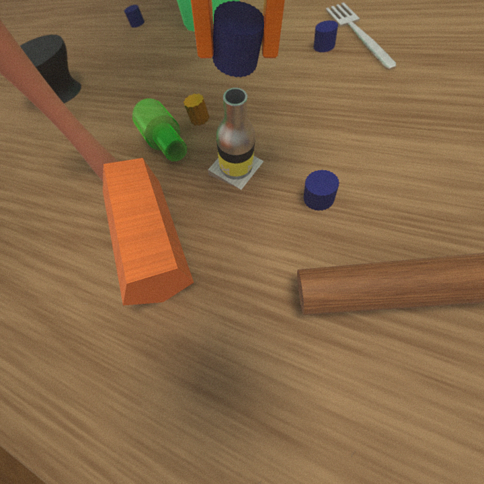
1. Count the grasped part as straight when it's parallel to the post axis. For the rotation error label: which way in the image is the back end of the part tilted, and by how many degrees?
Right, 7°
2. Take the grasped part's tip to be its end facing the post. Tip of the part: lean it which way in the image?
Right
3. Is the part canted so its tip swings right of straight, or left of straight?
Left
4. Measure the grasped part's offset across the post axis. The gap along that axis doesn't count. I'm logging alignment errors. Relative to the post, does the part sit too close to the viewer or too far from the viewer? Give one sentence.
It sits too close to the viewer.
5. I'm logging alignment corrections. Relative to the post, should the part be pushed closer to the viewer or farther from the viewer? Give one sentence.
It should be pushed farther from the viewer.
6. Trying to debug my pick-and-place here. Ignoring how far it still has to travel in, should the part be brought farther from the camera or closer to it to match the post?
Farther
